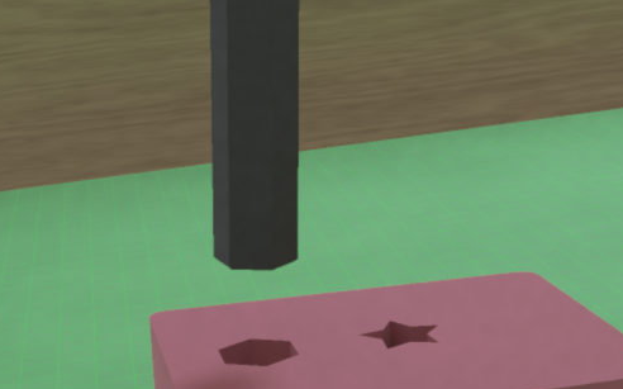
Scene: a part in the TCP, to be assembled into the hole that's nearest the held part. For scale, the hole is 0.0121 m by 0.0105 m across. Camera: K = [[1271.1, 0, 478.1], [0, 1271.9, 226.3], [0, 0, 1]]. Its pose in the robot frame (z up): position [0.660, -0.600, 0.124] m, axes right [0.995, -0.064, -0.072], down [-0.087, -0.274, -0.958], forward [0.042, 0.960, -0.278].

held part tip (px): (255, 260)
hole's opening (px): (258, 352)
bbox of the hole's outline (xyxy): [218, 338, 297, 366]
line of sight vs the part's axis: 73°
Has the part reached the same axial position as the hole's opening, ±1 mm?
no
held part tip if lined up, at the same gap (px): (253, 258)
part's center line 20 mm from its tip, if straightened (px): (248, 118)
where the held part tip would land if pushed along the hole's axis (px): (260, 354)
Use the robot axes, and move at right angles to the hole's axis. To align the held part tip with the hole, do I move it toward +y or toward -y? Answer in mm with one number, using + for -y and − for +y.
-1
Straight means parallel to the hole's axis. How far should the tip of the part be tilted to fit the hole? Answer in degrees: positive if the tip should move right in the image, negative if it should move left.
+2°
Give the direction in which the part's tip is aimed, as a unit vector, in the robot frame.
[-0.11, -0.02, -0.99]
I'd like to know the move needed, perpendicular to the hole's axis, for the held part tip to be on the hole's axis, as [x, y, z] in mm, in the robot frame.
[-0.4, 1.0, 0.0]
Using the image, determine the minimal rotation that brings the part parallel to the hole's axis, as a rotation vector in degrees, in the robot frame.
[0, -2, 0]
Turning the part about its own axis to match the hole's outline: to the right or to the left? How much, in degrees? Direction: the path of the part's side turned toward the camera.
13° left
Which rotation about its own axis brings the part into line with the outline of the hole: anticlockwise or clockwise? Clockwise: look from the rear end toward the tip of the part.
clockwise
